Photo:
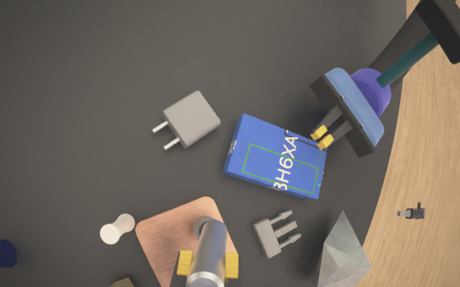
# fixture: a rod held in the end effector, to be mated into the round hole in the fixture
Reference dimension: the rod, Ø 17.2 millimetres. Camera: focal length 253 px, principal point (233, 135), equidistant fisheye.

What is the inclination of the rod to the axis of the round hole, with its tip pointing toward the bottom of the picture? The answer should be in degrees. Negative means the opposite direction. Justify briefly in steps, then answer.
Tip at (215, 230)
50 mm back along its center line: (208, 265)
If it were straight, that would be at (234, 242)
The difference has a component of 23.7 px toward the bottom of the picture
At about 1.83 px/mm, that's 23.7 / 1.83 = 13.0 mm
Its tail end leans asin(13.0 / 50) = 15° that way, so its tip points toward the top of the picture
=> -15

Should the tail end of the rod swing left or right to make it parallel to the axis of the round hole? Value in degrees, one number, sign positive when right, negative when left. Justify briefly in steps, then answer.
Tip at (215, 230)
50 mm back along its center line: (208, 265)
If it were straight, that would be at (234, 242)
The difference has a component of 24.7 px left
At about 1.91 px/mm, that's 24.7 / 1.91 = 12.9 mm
Its tail end leans asin(12.9 / 50) = 15° that way, so its tip points right
=> 15

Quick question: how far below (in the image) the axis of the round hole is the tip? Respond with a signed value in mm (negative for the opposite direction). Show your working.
Tip at (215, 230), round hole at (209, 231)
Gap along the axis ≈ 29.3 mm
Pushed straight in, it lands at (207, 225)
Its miss has a component of 6.4 px toward the top of the picture
Scale that way ≈ 1.2 px/mm
Offset = 6.4 / 1.2 = 5.3 mm
=> -5.3

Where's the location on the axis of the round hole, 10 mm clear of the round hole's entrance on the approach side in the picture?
(212, 233)

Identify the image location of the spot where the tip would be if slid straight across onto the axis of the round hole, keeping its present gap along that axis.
(217, 237)

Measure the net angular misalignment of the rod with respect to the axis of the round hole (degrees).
21

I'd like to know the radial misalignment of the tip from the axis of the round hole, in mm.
5.6
